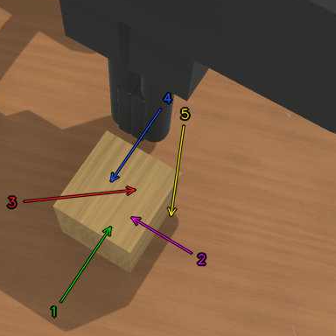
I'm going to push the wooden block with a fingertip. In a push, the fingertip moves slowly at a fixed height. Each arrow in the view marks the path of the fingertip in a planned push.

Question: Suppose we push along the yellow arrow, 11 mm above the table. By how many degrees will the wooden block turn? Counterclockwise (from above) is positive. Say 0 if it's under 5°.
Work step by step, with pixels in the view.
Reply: The push goes from [183, 125] to [171, 215].
In the view, it goes mostly down.
The center of mass is at [118, 203]. Projected to the push's height, it's at [119, 207].
The push's line passes right of the center of mass.
Pushing down, right of the center of mass, turns it clockwise.
Answer: -35
